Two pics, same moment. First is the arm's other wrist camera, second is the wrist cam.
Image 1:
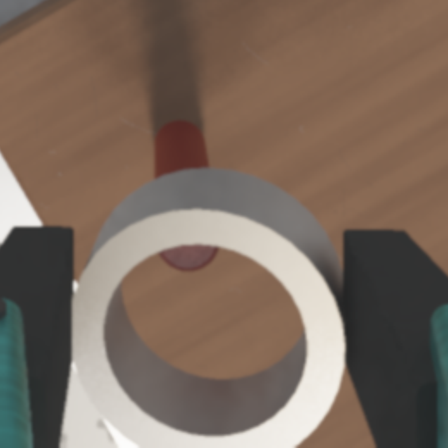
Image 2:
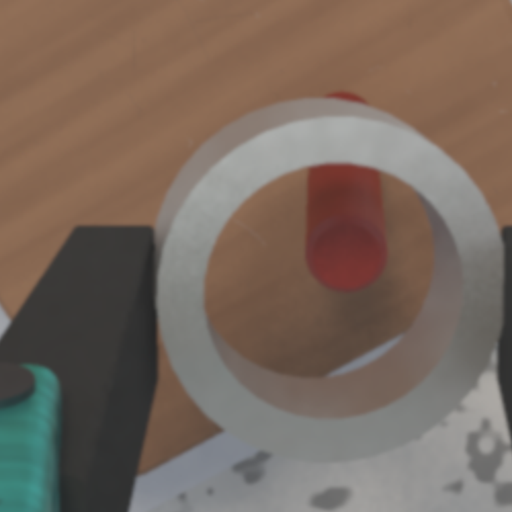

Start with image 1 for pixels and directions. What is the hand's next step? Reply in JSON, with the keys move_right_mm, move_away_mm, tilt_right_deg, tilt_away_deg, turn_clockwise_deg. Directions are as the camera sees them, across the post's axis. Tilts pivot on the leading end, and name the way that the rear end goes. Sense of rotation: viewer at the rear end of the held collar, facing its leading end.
{"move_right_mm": -2.1, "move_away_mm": -2.5, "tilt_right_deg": 9, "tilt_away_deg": -6, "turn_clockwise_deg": 0}
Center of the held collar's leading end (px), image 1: (215, 289)
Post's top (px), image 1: (187, 240)
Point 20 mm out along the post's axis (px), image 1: (194, 315)
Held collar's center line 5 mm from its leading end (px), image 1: (209, 315)
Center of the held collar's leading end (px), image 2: (315, 260)
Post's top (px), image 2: (346, 256)
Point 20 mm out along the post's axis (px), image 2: (350, 361)
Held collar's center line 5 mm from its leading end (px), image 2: (325, 276)
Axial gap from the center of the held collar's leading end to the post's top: 7 mm
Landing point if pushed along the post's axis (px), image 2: (315, 227)
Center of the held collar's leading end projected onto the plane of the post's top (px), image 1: (212, 264)
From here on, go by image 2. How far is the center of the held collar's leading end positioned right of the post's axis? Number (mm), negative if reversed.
-2
